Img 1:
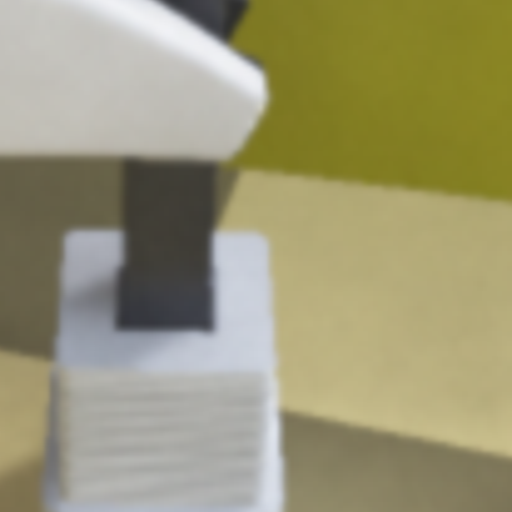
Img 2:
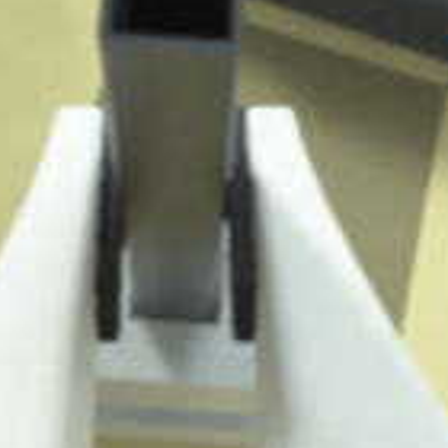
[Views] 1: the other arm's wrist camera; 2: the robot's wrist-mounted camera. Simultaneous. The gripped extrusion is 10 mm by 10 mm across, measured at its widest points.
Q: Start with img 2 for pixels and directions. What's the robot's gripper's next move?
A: It's lined up and straight, so guide it straight in.
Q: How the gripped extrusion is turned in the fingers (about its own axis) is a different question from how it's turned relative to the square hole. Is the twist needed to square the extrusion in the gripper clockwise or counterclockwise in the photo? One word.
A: counterclockwise
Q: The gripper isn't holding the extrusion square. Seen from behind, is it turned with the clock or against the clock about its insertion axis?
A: It's turned with the clock.
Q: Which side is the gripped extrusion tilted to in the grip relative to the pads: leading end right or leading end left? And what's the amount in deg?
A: 0°
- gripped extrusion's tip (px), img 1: (166, 296)
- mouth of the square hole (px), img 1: (166, 298)
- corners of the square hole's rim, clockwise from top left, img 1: (117, 265), (215, 266), (217, 332), (114, 330)
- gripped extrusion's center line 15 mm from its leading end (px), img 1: (168, 189)
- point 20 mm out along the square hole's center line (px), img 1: (170, 154)
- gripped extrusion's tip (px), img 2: (176, 270)
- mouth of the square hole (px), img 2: (177, 270)
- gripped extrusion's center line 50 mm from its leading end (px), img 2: (175, 143)
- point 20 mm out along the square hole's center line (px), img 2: (177, 228)
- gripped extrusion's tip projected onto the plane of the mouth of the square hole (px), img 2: (176, 270)
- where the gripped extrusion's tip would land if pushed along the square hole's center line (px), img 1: (166, 297)
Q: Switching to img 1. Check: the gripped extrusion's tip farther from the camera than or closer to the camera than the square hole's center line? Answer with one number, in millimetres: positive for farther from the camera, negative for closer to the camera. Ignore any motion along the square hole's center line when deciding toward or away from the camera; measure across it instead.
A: 0.2
